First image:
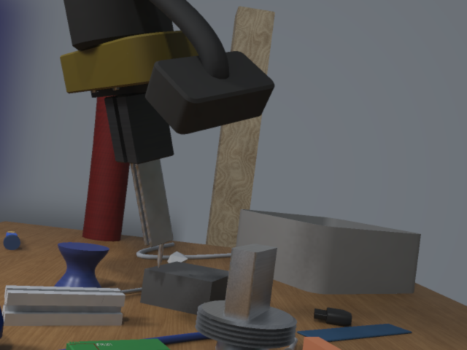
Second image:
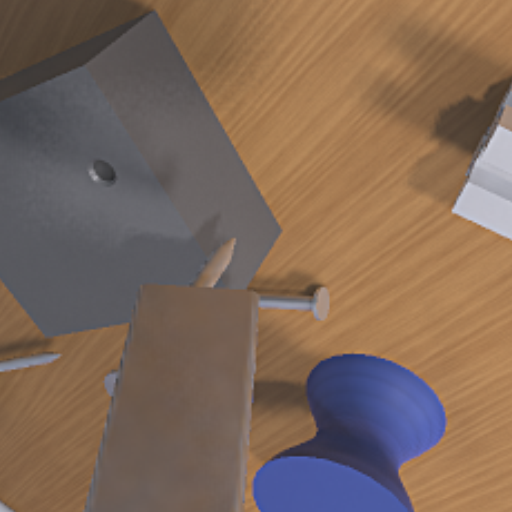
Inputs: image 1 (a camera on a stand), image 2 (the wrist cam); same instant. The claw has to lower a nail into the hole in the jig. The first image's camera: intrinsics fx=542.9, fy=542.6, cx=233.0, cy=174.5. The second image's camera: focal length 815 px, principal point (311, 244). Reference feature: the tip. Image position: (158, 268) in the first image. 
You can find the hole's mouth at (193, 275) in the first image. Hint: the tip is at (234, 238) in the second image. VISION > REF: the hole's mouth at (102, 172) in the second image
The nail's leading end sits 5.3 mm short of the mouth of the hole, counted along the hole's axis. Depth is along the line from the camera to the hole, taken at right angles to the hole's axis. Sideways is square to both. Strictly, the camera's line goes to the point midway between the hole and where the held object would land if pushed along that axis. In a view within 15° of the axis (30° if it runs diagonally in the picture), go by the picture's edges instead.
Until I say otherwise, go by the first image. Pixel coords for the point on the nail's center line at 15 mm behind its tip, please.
(161, 248)
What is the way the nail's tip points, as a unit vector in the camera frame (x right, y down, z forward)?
[-0.12, 0.99, -0.02]
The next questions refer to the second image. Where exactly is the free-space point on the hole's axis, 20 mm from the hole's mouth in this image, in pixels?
(44, 230)
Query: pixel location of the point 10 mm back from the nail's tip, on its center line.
(211, 270)
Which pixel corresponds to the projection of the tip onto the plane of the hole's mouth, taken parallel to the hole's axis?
(245, 222)
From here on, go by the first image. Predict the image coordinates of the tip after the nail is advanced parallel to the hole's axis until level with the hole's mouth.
(157, 275)
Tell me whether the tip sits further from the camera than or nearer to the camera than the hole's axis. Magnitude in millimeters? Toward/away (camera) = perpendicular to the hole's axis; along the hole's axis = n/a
Nearer, 16.0 mm
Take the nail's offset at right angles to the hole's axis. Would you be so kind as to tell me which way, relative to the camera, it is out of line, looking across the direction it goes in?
Toward the camera
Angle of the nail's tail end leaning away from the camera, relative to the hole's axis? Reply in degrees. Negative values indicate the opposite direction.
0.4
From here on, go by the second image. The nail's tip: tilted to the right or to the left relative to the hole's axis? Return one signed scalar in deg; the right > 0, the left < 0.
-0.2
